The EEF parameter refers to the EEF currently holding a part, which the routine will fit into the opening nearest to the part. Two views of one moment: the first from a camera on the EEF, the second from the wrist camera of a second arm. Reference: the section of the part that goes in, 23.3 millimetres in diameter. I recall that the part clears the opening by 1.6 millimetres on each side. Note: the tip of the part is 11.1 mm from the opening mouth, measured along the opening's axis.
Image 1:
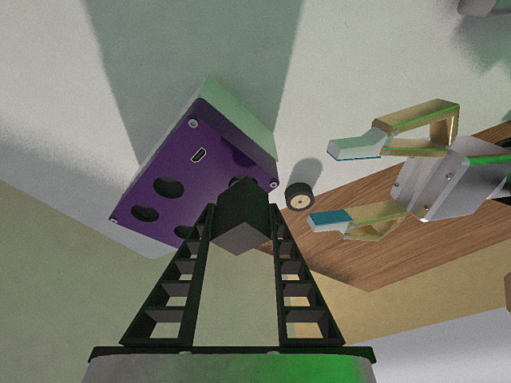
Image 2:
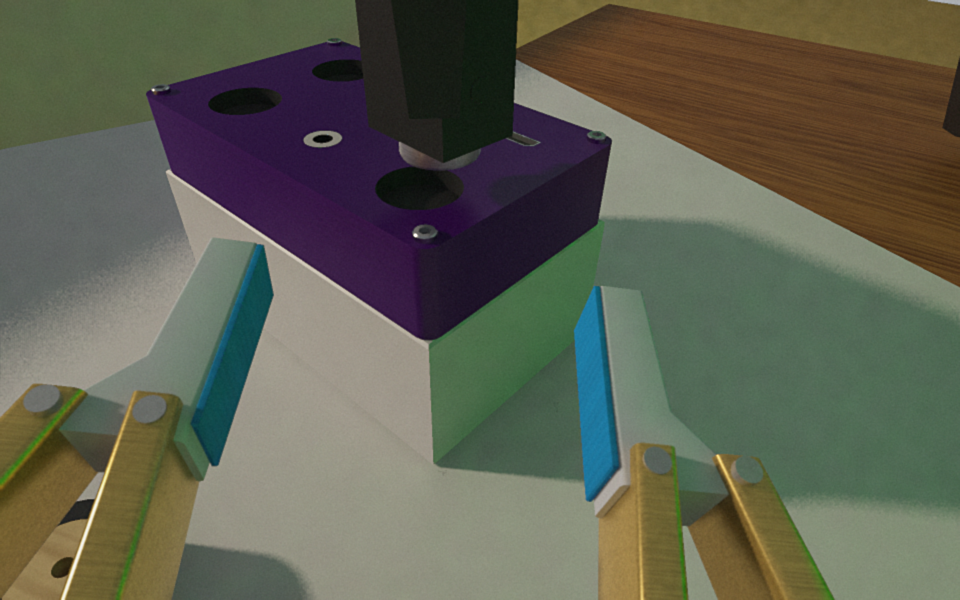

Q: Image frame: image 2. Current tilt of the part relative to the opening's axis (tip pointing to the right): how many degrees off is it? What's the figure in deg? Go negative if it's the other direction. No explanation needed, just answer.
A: 1

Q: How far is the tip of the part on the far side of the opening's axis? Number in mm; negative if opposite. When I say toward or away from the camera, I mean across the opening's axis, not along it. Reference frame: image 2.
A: -0.6

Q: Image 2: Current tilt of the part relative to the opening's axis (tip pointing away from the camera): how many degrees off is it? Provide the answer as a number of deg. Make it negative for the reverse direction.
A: -2

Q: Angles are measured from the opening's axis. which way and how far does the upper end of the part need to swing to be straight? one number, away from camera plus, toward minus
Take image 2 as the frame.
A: -2°
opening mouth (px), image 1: (243, 186)
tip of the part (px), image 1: (243, 189)
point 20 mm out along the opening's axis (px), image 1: (243, 202)
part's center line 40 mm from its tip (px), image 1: (241, 228)
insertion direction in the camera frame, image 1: [-0.03, -0.68, 0.73]
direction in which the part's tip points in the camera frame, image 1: [0.00, -0.69, 0.72]
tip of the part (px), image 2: (440, 153)
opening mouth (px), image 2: (419, 186)
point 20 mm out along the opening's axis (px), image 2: (416, 123)
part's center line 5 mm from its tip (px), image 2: (439, 136)
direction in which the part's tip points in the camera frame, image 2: [-0.01, 0.79, 0.62]
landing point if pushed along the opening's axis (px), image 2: (441, 187)
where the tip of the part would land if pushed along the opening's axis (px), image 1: (243, 180)

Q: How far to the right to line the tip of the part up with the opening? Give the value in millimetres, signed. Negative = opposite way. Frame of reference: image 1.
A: -0.1
